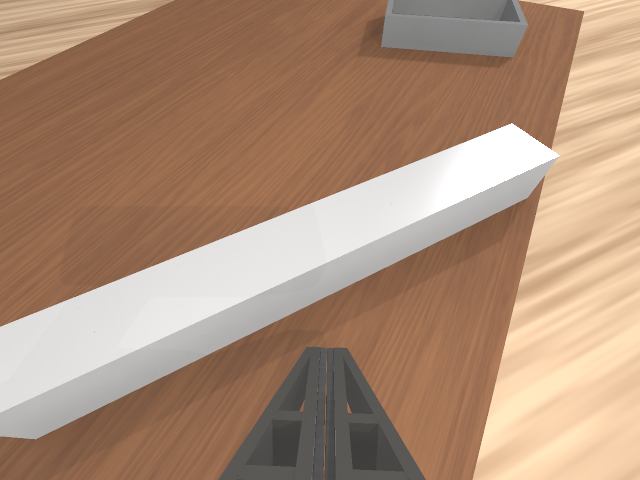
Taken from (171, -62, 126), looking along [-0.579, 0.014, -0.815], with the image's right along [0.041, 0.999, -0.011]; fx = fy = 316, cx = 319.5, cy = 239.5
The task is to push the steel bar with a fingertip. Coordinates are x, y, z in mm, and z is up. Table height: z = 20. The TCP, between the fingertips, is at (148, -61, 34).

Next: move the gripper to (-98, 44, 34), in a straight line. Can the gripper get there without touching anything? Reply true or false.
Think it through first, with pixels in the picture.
Path of the gripper's tip: (326, 361) to (451, 8)
Height above the table: 14 mm to 14 mm
After 28 mm, a finger hits the steel bar at (340, 265).
Answer: false
